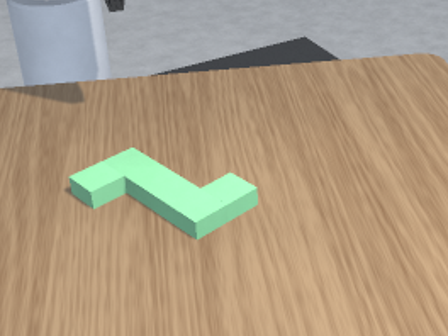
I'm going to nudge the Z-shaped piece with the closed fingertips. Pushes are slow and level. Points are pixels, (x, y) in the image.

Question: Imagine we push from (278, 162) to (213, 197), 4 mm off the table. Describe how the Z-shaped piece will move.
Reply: It slides, and turns clockwise by about 15° (seen from above).

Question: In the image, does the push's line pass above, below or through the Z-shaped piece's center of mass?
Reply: Below it
